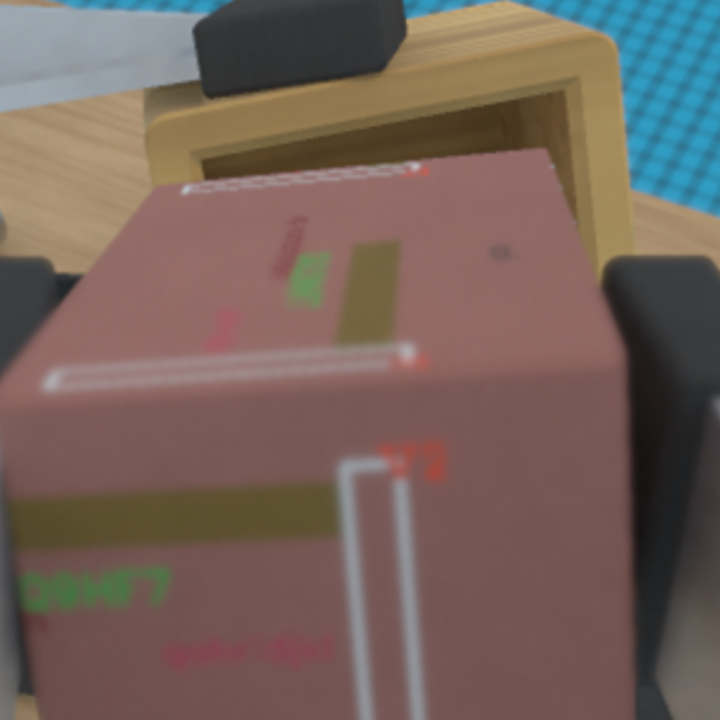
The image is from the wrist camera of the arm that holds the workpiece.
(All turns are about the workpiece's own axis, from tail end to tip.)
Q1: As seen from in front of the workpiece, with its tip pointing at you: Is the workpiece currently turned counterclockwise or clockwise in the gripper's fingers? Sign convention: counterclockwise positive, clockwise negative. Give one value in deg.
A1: -7
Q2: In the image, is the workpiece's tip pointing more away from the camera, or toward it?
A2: Away
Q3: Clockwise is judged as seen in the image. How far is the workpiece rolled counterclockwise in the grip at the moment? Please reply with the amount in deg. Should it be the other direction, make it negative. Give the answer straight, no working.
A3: 7
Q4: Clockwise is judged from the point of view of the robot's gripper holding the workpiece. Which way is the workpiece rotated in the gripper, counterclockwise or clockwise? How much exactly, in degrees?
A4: Counterclockwise, 7°
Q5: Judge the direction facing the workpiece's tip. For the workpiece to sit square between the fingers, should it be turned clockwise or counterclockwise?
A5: Counterclockwise
